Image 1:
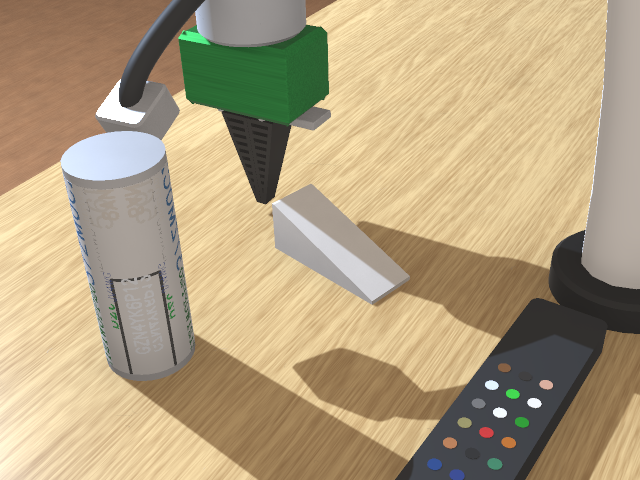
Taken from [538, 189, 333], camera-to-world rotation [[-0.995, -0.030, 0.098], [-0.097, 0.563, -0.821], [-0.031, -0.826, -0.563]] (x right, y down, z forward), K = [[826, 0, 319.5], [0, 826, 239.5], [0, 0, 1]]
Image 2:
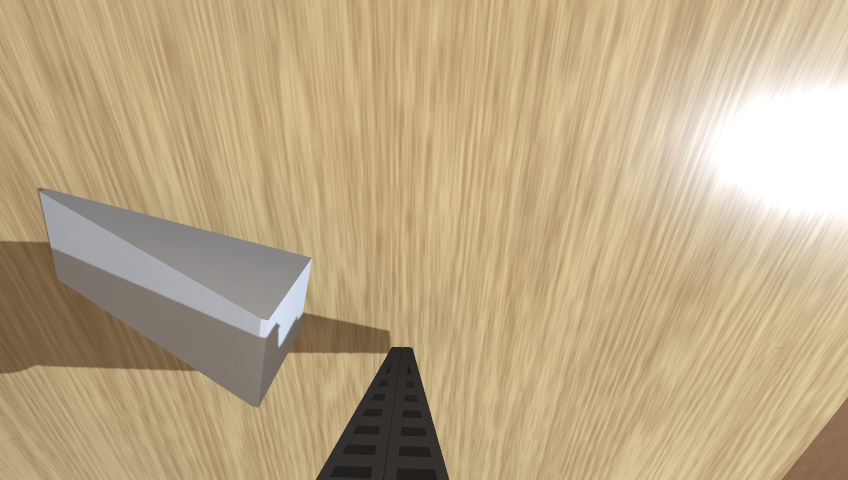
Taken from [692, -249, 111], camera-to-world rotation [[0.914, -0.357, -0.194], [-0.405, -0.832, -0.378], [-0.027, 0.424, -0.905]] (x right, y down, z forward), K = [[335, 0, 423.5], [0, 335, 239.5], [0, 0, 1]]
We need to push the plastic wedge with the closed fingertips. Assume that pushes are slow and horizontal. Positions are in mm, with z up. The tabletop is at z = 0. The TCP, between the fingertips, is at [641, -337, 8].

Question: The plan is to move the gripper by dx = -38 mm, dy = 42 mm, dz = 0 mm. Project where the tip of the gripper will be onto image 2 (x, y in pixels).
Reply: [264, 311]

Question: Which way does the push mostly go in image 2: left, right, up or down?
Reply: left

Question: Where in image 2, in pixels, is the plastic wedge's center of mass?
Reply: [200, 293]

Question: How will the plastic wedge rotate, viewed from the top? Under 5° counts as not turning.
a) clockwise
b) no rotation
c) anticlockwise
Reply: b
